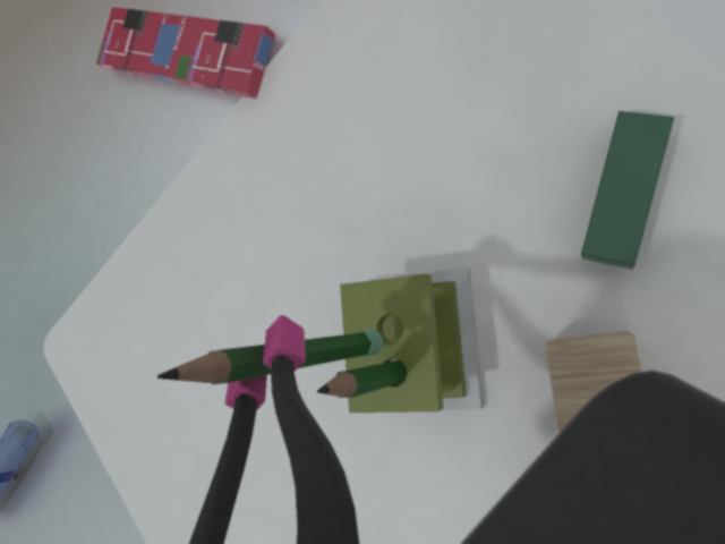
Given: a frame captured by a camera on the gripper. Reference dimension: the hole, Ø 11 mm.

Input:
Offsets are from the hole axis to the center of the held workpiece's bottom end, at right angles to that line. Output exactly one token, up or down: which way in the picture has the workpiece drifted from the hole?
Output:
down
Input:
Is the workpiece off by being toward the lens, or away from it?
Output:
Away from the lens, 3.3 mm.
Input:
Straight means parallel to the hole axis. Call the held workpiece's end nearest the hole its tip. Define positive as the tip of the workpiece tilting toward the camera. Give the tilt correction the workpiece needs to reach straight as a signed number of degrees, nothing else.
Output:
-4
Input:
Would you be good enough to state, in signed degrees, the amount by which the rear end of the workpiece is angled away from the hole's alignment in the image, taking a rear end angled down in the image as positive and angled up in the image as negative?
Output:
+2°
